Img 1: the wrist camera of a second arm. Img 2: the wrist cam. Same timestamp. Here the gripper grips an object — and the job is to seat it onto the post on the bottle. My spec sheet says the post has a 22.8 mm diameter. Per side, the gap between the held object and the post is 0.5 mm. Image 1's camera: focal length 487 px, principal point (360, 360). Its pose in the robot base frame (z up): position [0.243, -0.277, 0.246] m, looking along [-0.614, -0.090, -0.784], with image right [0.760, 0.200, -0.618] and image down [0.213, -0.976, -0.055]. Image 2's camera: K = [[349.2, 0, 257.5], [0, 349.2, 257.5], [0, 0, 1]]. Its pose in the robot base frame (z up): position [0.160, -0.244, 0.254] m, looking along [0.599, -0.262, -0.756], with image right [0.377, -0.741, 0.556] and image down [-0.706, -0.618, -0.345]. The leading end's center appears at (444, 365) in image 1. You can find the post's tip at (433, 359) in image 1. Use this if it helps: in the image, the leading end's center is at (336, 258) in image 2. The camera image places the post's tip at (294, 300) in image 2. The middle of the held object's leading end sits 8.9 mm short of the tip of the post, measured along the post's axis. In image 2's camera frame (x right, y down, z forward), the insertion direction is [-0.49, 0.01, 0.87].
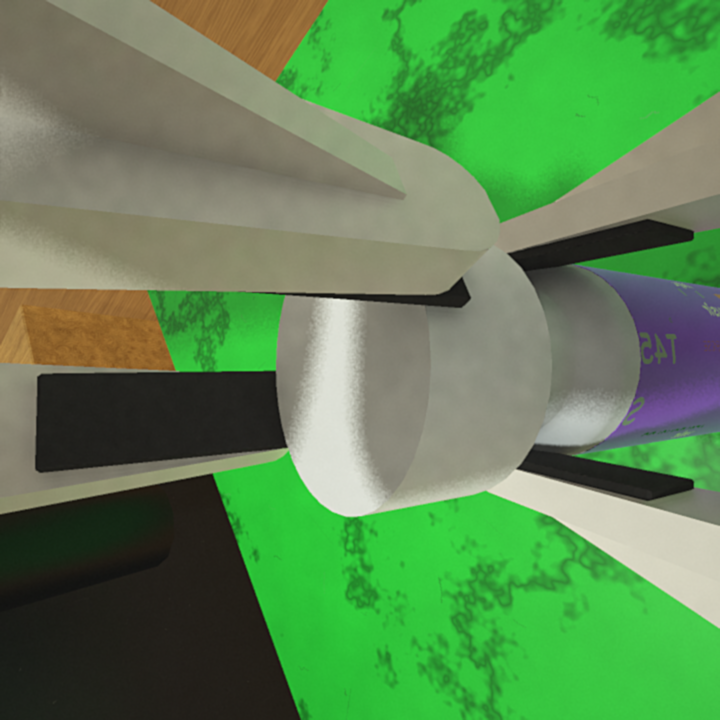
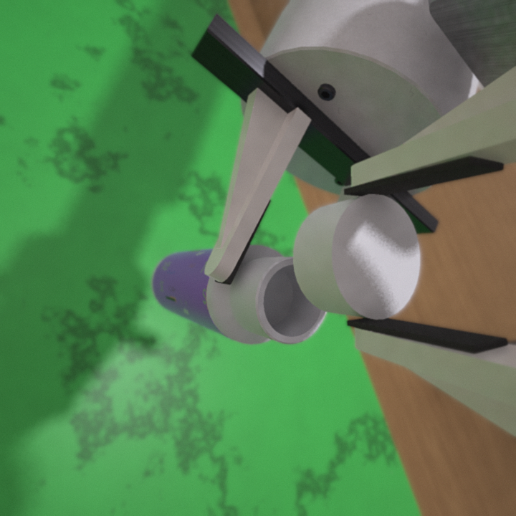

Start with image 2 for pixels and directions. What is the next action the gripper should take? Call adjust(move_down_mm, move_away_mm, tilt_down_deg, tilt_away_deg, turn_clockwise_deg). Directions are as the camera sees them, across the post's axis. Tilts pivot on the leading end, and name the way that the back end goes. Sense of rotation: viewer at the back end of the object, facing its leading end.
adjust(11.2, -5.5, 2, 0, 0)
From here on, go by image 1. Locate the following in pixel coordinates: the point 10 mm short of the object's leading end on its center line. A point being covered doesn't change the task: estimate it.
(364, 364)
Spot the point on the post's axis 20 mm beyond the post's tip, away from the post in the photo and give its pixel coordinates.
(299, 359)
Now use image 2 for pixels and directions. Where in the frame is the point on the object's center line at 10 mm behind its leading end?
(367, 257)
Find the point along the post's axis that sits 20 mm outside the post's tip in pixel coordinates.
(350, 309)
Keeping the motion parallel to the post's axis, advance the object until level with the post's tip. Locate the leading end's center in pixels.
(314, 259)
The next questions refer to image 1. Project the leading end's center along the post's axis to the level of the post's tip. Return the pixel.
(503, 365)
